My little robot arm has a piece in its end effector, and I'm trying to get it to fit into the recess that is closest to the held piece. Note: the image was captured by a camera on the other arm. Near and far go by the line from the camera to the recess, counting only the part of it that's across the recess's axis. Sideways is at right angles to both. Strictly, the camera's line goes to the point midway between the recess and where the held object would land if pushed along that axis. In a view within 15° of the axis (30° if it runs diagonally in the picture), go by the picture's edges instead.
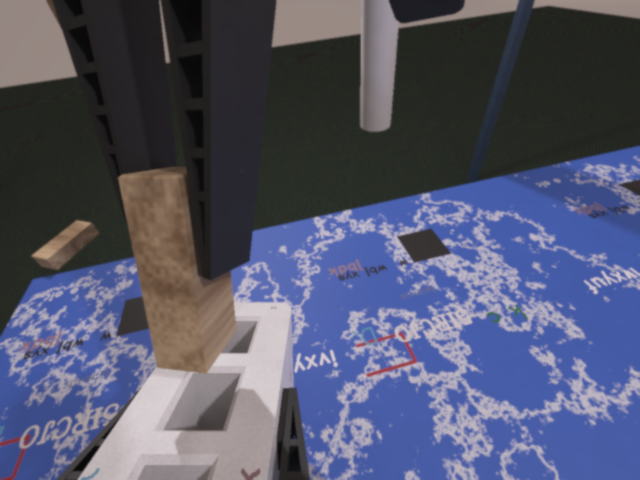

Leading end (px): [200, 348]
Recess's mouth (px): [205, 394]
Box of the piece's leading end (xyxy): [160, 328, 234, 373]
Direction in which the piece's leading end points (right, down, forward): [0.01, 0.95, 0.32]
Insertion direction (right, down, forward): [0.00, 0.95, 0.32]
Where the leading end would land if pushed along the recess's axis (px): [206, 392]
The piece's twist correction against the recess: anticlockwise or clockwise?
The twist correction is anticlockwise.
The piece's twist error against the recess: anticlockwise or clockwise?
The twist error is clockwise.
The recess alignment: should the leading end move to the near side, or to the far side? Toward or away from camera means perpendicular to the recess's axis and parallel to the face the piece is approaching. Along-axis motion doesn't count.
Near side
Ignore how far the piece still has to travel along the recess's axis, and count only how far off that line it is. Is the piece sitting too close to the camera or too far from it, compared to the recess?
Too far
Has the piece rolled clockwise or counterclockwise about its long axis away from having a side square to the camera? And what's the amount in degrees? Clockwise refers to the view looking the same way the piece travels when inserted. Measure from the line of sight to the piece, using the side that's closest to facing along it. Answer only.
Clockwise, 33°
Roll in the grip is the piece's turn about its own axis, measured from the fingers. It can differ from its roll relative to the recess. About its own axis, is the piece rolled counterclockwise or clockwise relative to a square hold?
Counterclockwise
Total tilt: 0°
